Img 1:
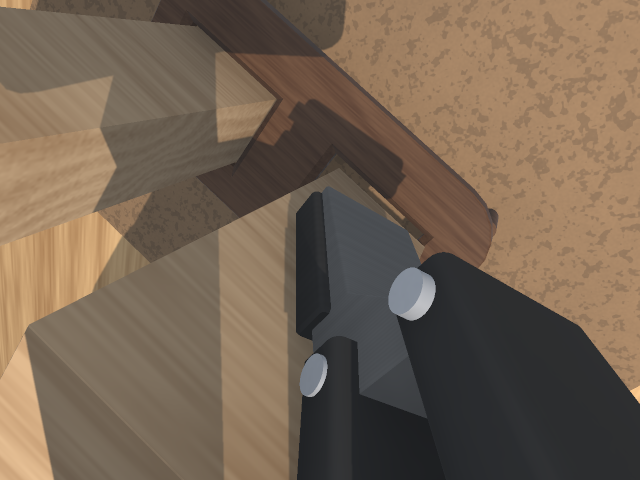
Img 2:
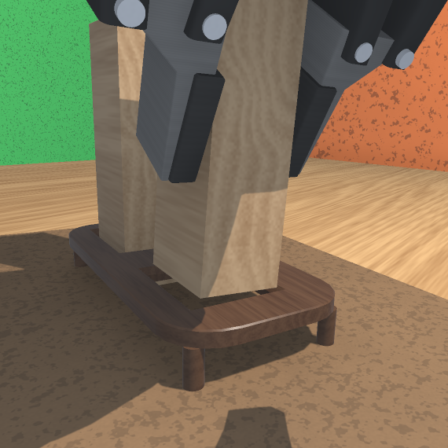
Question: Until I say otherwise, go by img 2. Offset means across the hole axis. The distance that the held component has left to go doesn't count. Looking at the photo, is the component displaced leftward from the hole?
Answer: No
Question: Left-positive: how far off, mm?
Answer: -1.1 mm
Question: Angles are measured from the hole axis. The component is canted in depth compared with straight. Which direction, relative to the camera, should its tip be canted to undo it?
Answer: Away from the camera
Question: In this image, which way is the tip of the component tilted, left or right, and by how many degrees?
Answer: Left, 3 degrees
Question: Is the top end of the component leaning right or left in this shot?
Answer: Right.
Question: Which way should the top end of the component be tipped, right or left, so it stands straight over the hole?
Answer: It should be tipped left.
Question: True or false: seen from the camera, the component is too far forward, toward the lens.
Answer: True
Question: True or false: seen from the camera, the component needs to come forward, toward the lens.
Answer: False
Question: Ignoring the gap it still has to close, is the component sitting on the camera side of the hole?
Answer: Yes
